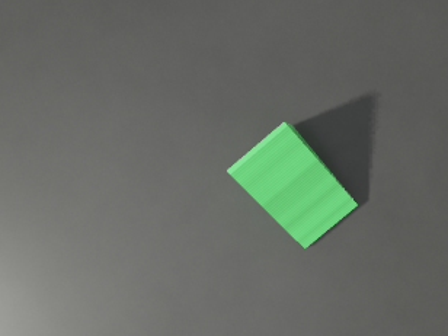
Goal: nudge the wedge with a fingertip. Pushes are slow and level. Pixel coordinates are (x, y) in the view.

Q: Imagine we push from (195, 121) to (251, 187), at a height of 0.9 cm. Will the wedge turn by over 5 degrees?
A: Yes.
